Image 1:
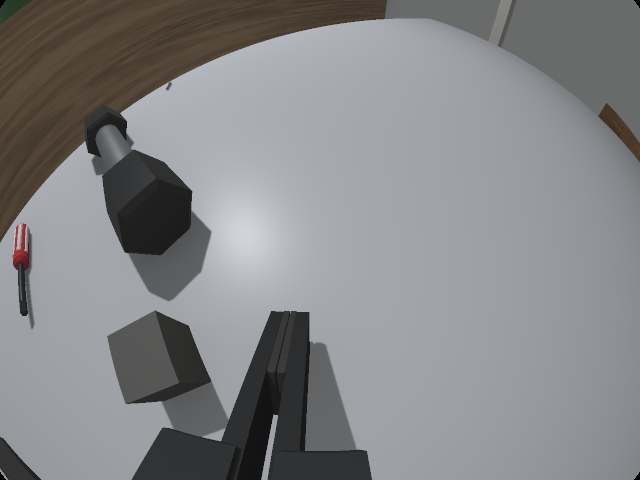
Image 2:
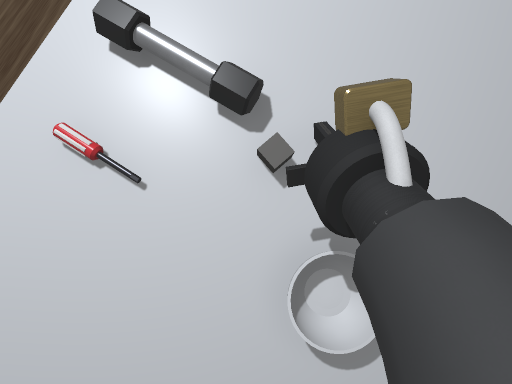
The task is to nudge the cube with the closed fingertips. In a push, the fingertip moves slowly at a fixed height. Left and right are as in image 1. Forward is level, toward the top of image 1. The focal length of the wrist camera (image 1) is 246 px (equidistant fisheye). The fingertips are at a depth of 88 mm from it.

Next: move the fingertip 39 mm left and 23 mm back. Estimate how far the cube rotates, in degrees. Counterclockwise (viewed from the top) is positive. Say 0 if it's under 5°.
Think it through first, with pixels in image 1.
The push goes from [291, 331] to [191, 379].
In image 1, it goes mostly left.
The center of mass is at [158, 361]. Projected to the push's height, it's at [164, 362].
The push's line passes below the center of mass.
Pushing left, below the center of mass, turns it clockwise.
Answer: -27
